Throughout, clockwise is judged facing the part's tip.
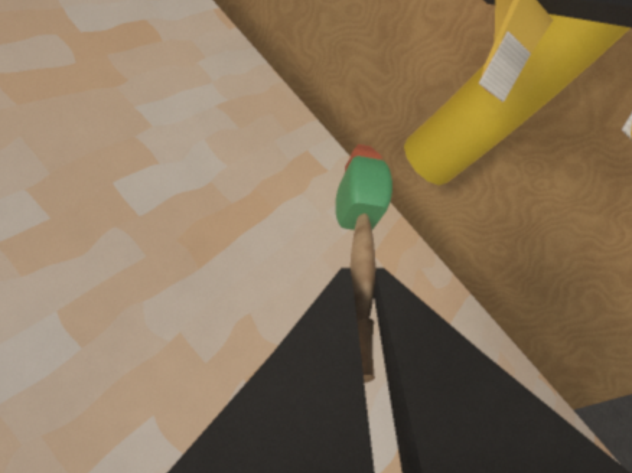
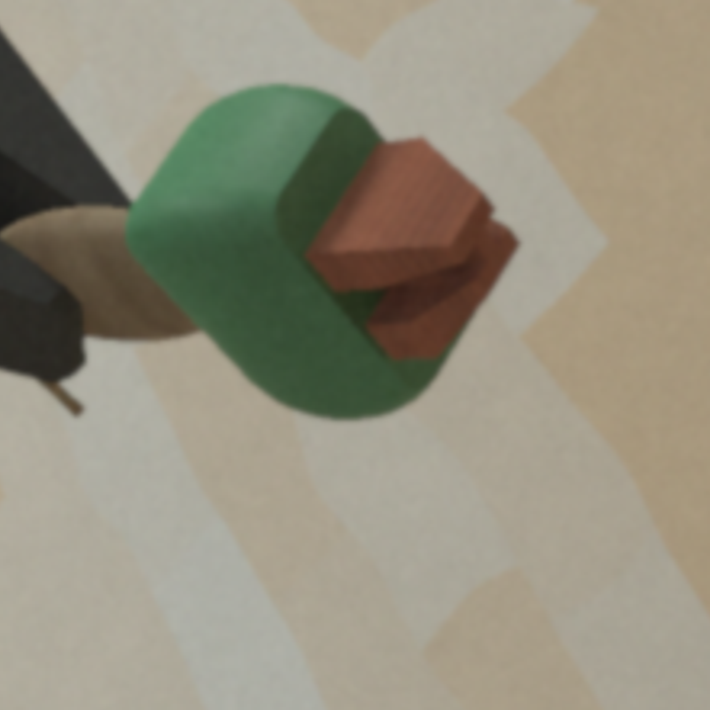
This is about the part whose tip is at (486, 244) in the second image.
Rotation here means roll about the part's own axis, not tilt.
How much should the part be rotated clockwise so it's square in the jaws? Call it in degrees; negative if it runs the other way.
14.0
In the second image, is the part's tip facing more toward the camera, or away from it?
toward
